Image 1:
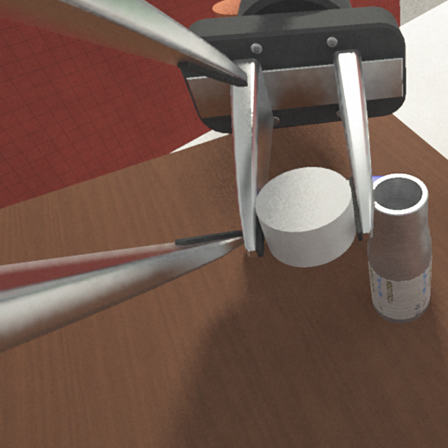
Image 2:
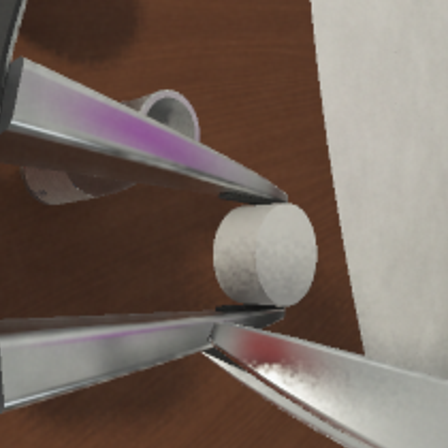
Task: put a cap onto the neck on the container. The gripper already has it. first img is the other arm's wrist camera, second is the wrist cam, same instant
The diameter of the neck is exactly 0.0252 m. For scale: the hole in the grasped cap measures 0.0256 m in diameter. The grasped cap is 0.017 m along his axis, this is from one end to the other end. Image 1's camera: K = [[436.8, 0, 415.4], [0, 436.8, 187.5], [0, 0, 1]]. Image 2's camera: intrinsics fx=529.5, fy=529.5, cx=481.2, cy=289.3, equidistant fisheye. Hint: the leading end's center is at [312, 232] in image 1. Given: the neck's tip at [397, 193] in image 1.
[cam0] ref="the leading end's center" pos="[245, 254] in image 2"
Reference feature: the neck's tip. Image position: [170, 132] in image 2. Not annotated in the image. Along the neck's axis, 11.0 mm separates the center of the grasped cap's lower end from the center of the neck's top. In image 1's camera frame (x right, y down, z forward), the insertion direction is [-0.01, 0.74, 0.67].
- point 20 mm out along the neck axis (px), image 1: [396, 154]
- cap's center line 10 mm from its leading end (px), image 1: [307, 212]
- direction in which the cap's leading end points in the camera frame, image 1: [0.00, 0.74, 0.67]
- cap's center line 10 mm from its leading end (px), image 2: [270, 254]
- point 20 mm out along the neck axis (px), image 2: [218, 121]
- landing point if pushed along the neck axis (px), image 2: [220, 255]
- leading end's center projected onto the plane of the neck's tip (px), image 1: [317, 253]
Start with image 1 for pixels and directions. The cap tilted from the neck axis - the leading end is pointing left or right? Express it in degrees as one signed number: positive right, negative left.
0
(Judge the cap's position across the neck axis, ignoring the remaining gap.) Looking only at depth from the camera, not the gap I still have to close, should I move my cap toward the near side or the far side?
Toward the far side.
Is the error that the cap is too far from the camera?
No
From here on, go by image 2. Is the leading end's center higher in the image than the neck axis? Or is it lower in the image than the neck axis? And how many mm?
39 mm lower
